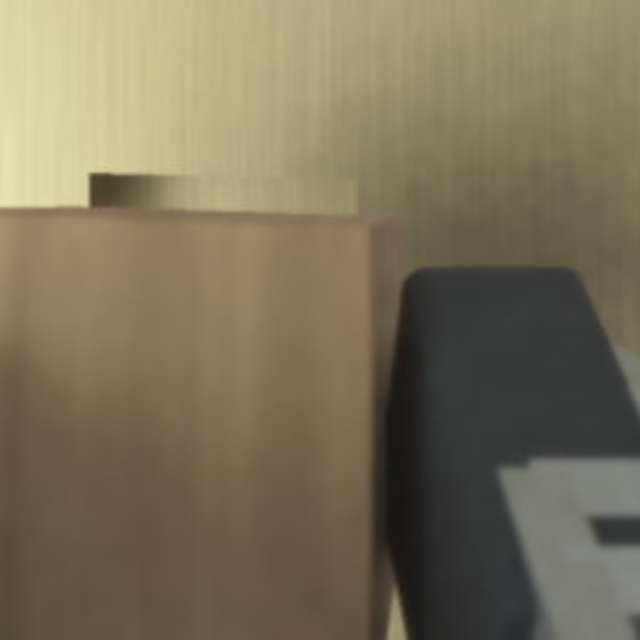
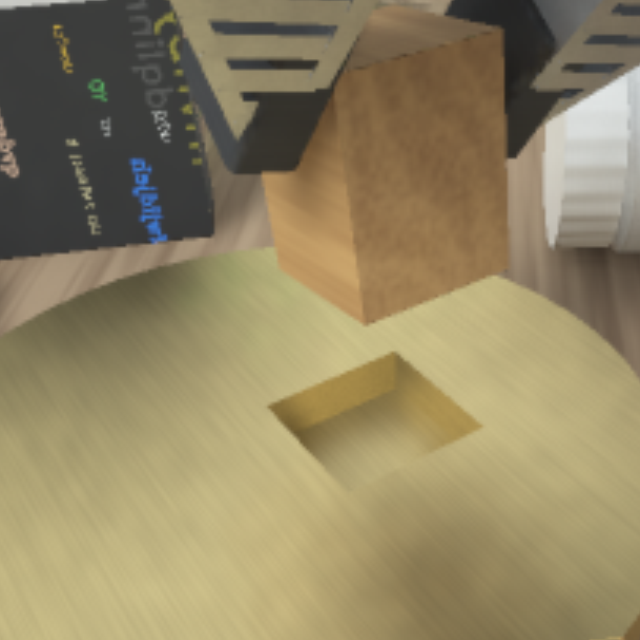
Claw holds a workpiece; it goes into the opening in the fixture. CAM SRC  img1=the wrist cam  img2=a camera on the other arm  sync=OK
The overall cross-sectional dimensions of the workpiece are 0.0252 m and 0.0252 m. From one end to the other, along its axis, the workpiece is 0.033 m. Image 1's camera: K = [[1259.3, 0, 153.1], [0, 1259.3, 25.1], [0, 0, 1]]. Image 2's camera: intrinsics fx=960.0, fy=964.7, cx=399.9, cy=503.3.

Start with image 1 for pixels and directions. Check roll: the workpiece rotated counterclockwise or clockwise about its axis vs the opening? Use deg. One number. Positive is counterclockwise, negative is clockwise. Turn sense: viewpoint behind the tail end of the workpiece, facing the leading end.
0
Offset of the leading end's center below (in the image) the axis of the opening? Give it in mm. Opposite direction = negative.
-1
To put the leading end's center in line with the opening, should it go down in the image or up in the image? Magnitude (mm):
1 mm down
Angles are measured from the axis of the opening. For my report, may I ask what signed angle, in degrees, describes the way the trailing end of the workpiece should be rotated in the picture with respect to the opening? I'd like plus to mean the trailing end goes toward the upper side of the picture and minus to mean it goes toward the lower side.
-7°
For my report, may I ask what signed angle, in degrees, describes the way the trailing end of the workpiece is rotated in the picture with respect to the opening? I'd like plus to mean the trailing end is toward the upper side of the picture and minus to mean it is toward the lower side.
+7°
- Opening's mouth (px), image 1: (219, 312)
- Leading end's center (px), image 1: (228, 378)
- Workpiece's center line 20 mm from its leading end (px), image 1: (172, 424)
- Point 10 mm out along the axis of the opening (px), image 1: (198, 336)
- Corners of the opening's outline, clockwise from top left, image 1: (88, 172), (357, 179), (358, 461), (88, 440)
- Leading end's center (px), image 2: (391, 269)
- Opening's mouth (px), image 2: (373, 416)
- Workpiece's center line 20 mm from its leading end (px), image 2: (376, 134)
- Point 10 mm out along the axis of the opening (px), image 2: (369, 367)
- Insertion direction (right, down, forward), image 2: [0.04, 0.71, 0.70]
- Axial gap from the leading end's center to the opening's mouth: 25 mm
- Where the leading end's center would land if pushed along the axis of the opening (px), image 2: (397, 402)
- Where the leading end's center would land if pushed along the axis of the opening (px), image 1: (275, 309)
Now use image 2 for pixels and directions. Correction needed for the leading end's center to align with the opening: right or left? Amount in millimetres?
4 mm left
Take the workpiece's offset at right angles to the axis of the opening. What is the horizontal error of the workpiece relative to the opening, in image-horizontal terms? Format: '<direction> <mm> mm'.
right 4 mm
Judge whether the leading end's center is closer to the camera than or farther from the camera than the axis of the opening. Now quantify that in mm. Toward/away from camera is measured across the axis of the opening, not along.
3 mm farther
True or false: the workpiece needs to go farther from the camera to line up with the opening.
False
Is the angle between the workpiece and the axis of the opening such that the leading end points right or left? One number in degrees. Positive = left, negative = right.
-3
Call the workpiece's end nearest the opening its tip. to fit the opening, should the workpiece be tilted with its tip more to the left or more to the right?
left
